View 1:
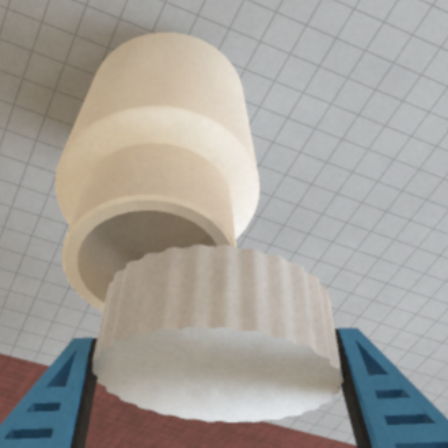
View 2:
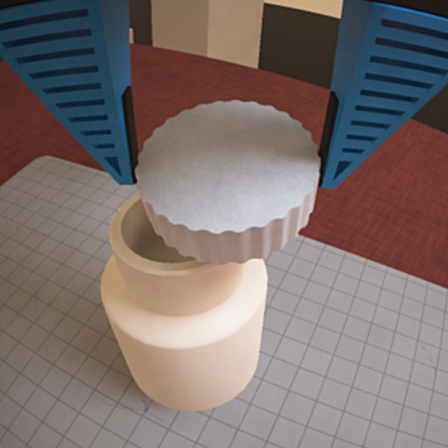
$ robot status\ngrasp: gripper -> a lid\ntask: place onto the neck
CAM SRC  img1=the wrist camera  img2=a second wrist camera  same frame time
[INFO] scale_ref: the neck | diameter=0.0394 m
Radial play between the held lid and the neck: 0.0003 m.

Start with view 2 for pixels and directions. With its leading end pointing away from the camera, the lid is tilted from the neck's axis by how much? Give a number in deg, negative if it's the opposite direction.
12
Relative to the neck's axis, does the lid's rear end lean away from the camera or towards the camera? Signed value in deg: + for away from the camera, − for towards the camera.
-12
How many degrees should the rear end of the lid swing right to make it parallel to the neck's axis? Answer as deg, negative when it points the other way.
5
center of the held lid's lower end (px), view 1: (217, 305)
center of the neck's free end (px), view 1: (149, 266)
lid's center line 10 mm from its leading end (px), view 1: (216, 361)
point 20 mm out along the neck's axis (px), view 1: (140, 357)
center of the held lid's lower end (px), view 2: (229, 191)
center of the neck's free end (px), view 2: (177, 220)
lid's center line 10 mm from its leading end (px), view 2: (227, 165)
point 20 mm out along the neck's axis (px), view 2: (171, 161)
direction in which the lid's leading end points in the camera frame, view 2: [-0.04, 0.46, 0.89]
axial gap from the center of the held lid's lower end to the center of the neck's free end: 10.3 mm
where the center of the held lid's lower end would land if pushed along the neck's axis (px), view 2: (229, 220)
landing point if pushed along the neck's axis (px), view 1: (215, 262)
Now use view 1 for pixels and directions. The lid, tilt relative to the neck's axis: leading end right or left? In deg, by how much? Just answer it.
right, 3 degrees
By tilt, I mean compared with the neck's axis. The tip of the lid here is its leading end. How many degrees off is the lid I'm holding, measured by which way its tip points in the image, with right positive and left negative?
3°
